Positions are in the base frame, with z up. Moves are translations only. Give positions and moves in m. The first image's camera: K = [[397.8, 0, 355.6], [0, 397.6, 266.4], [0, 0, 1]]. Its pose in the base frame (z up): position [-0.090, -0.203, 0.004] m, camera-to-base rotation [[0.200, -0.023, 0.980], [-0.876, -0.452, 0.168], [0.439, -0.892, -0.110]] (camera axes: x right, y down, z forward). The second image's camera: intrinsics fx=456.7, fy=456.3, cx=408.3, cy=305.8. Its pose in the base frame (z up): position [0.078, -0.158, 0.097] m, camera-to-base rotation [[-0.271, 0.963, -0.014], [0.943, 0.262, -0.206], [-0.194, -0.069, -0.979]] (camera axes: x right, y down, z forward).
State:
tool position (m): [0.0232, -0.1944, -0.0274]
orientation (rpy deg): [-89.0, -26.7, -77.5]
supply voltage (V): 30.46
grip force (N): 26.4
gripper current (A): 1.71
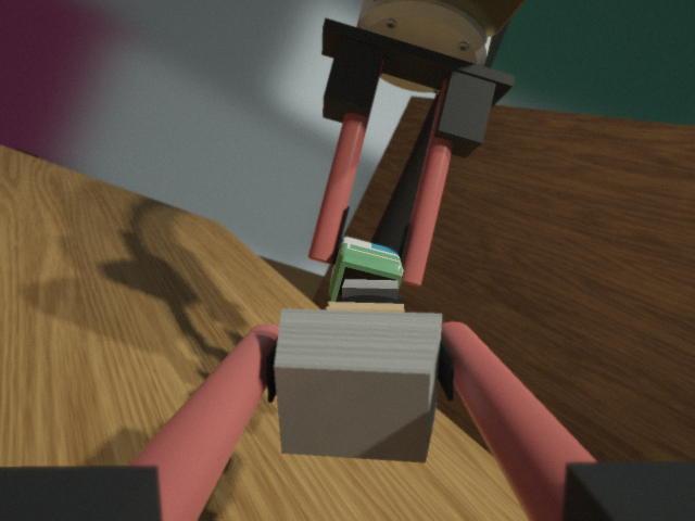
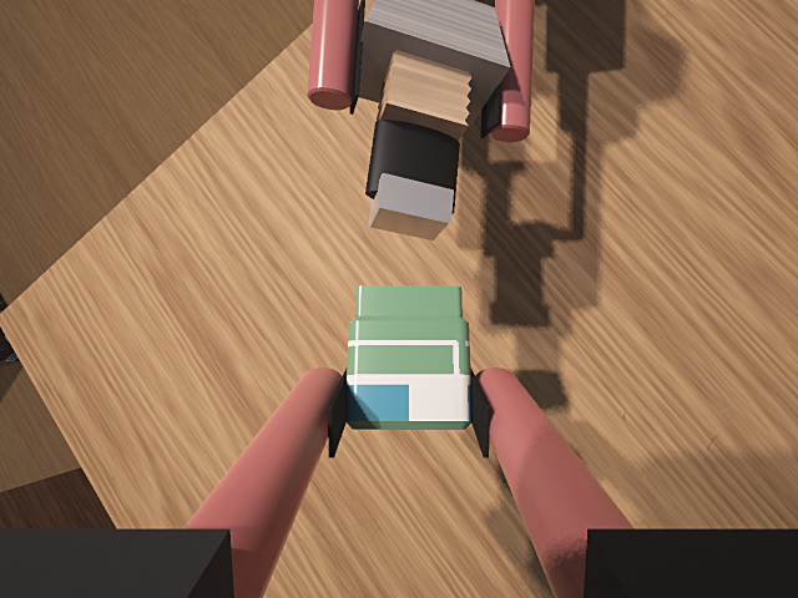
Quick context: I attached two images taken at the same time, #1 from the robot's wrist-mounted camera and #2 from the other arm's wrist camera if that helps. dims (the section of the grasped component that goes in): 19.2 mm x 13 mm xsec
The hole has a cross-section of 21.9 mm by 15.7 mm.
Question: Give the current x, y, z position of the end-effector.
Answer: [0.0232, -0.1944, -0.0274]
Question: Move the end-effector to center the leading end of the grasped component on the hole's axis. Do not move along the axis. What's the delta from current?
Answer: [0.0014, -0.0006, -0.0056]
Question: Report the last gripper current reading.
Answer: 1.71 A
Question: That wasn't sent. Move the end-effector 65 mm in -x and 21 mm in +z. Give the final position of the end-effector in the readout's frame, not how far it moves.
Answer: [-0.0418, -0.1944, -0.0064]
